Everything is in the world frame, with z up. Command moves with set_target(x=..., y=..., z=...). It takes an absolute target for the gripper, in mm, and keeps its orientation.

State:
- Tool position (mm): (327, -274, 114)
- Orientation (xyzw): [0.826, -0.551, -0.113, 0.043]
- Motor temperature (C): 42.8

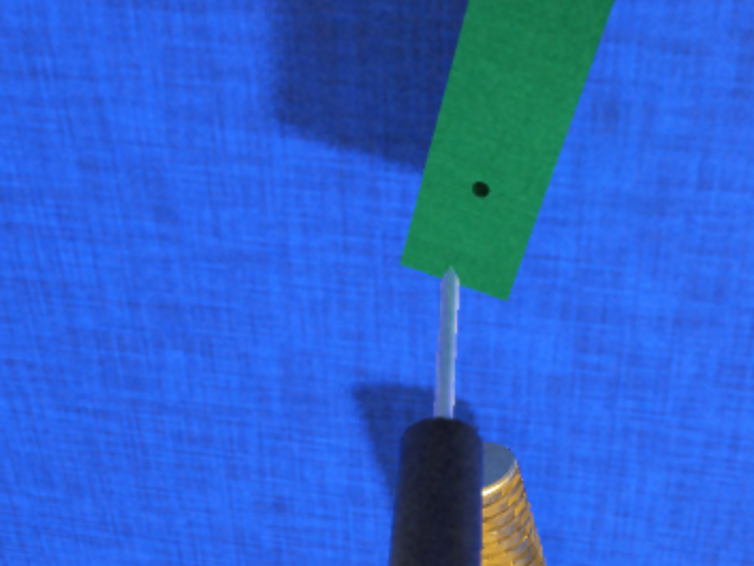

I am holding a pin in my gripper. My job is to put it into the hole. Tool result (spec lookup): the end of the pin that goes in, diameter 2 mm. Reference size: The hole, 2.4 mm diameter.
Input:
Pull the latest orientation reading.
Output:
[0.826, -0.551, -0.113, 0.043]

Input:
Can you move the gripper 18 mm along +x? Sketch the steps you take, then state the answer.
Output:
Now at (327, -274, 114)
Move by (18, 0, 0)
x: 327 + 18 = 345
y: -274 + 0 = -274
z: 114 + 0 = 114
Answer: set_target(x=345, y=-274, z=114)
